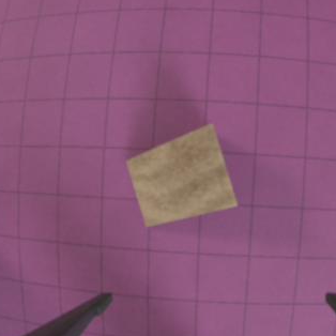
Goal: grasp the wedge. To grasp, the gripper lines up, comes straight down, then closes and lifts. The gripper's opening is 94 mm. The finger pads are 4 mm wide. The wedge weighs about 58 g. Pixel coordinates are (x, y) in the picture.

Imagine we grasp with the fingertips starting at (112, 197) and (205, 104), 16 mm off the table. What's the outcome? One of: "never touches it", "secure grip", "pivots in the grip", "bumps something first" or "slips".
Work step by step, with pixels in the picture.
Way in: clear.
The fingers overlap it by 11 mm from their tips.
They meet a corner or a slope.
That's too steep for friction to hold.
Answer: slips
